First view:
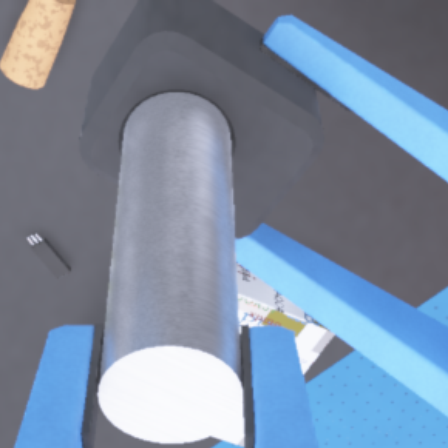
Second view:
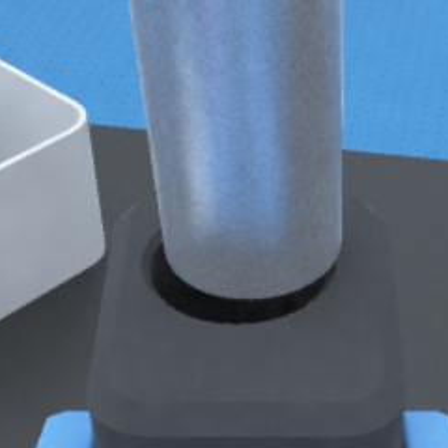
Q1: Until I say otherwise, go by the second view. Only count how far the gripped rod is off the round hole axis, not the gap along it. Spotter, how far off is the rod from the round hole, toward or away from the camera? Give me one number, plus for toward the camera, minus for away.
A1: -0.9 mm

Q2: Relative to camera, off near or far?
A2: Far

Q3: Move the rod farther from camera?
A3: No

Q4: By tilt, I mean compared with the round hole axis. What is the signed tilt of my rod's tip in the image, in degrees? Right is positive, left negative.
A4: 2°

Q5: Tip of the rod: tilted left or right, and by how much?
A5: Right by 2°

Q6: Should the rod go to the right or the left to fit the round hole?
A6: It should go to the left.

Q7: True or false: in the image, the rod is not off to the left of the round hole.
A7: True

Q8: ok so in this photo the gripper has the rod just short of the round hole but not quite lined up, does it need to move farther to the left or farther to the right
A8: farther to the left
